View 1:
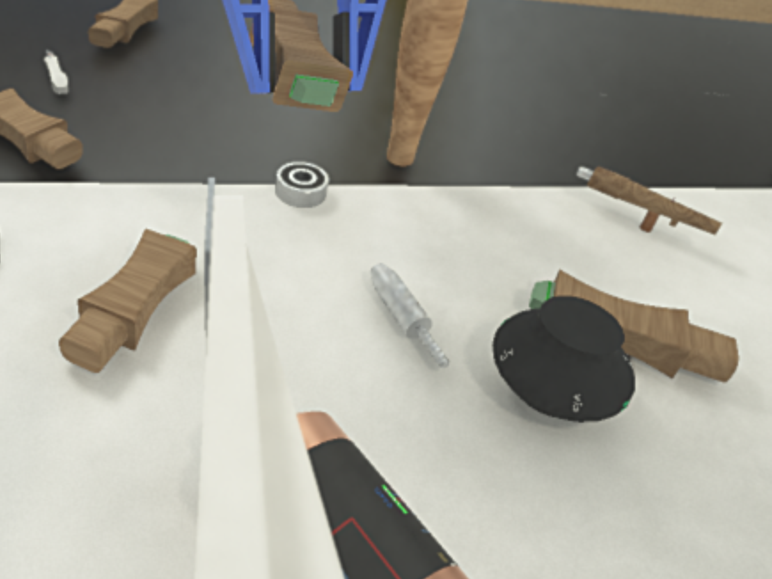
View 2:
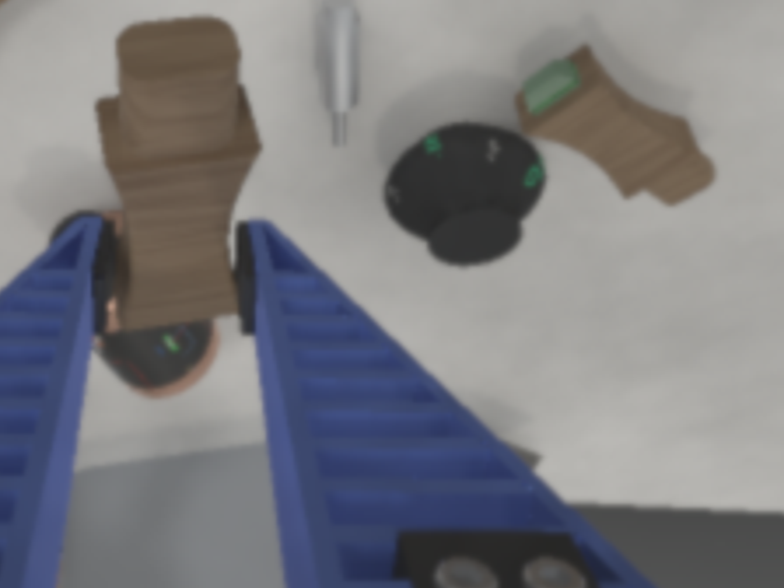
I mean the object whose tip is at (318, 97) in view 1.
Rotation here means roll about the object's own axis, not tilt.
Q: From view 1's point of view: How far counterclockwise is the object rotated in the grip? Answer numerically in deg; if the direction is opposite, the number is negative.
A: -10
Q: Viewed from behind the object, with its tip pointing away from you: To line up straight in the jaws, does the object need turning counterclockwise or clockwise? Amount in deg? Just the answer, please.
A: clockwise, 10°
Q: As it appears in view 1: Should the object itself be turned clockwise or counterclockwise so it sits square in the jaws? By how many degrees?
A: counterclockwise, 10°
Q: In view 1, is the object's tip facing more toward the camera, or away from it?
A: toward
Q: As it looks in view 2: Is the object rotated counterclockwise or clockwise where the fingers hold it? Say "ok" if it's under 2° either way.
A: counterclockwise
